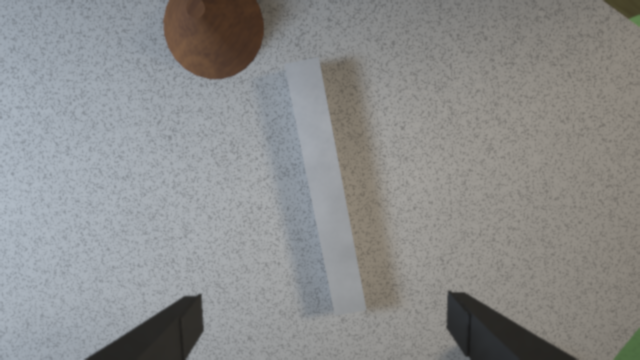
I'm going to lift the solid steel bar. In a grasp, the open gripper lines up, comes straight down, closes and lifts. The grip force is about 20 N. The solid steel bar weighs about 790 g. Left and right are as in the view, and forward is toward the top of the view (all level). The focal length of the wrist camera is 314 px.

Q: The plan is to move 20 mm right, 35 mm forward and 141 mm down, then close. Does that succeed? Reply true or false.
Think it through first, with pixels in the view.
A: Open fingertips: (287, 182) and (405, 181)
Their height above the table: 6 mm
Way in: clear.
The fingers overlap it by 13 mm from their tips.
Width at the pads: 27 mm
Once gripped, the pads press on it head-on.
Weight: about 790 g
Center of mass: (327, 190), 7 mm horizontally from the middle of where it's gripped
The pads can hold that.
Answer: true

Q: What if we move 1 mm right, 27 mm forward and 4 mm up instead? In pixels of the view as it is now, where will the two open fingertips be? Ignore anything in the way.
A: (198, 250) and (457, 246)
